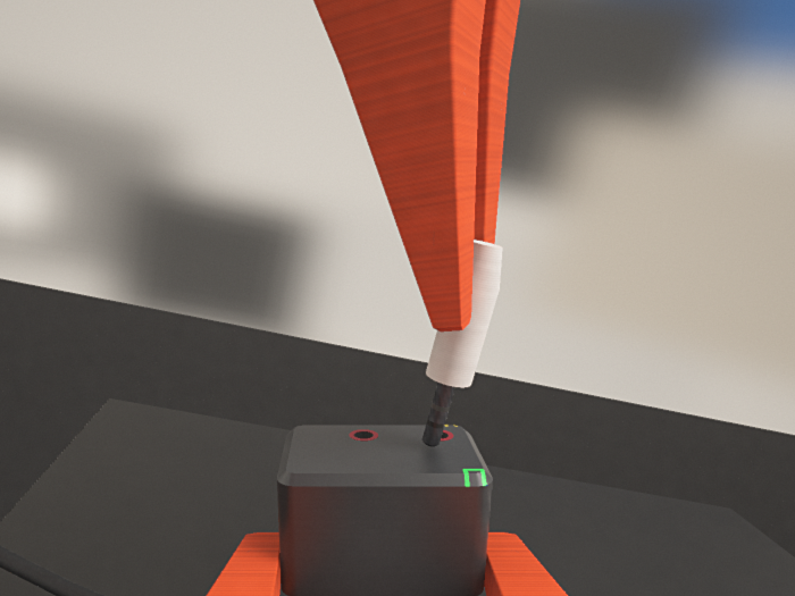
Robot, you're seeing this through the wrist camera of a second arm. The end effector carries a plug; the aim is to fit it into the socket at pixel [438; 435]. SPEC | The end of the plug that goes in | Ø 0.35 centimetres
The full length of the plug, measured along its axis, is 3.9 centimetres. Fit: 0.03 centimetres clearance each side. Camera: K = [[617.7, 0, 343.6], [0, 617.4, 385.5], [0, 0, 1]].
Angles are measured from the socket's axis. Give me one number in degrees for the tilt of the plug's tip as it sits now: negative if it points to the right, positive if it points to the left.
+12°

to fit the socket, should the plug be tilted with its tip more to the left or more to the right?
right

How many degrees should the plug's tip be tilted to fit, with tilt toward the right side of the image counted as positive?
12°

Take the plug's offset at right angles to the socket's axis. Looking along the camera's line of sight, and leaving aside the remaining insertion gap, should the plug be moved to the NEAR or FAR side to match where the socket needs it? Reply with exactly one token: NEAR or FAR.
FAR

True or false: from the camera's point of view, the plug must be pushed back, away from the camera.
True

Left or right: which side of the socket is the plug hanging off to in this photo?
left

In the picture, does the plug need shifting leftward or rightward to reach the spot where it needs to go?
It needs shifting rightward.

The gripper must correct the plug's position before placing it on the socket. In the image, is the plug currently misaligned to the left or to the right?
To the left
